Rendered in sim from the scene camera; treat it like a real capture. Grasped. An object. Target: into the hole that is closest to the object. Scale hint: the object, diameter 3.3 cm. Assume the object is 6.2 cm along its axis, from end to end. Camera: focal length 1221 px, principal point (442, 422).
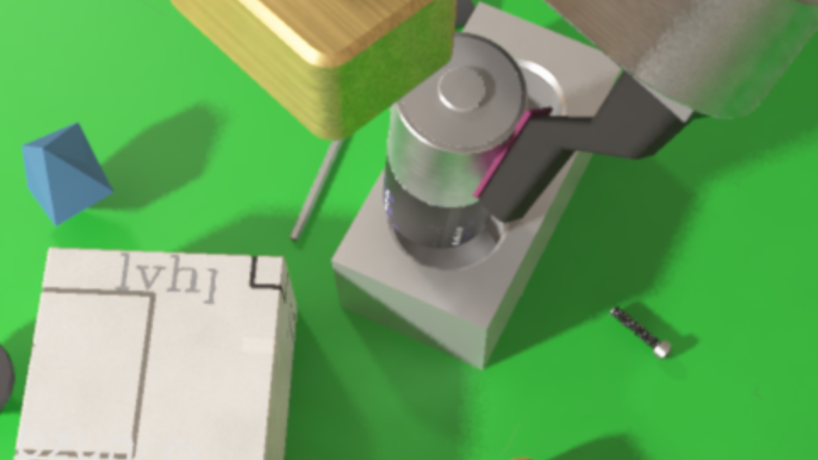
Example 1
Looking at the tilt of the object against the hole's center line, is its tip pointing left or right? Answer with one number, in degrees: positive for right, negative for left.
-5.2
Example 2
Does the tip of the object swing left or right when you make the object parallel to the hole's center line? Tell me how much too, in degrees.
5.2° right
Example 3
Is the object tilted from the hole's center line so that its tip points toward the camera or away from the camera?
Away
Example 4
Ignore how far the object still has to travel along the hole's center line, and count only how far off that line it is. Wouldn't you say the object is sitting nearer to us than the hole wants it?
No
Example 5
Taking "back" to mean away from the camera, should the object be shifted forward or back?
forward
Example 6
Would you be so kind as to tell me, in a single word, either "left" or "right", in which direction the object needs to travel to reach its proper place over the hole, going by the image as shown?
right
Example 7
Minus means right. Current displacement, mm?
3.0 mm
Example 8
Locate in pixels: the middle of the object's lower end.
(438, 196)
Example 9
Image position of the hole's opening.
(448, 215)
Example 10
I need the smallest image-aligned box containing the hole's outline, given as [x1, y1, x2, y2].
[392, 166, 504, 266]
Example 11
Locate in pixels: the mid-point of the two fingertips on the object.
(438, 149)
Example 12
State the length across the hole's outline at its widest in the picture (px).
113
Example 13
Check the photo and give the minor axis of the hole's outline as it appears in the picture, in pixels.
100
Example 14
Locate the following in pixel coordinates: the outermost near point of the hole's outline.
(447, 266)
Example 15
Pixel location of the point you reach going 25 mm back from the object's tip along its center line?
(447, 157)
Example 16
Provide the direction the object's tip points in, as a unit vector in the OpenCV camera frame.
[-0.09, 0.24, 0.97]
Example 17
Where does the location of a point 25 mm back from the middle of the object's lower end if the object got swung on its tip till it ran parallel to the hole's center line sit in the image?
(438, 150)
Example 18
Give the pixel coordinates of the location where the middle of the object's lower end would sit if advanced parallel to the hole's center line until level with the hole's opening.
(438, 206)
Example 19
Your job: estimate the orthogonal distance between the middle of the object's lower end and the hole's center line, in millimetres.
4.4
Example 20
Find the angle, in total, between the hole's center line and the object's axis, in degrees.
7.1
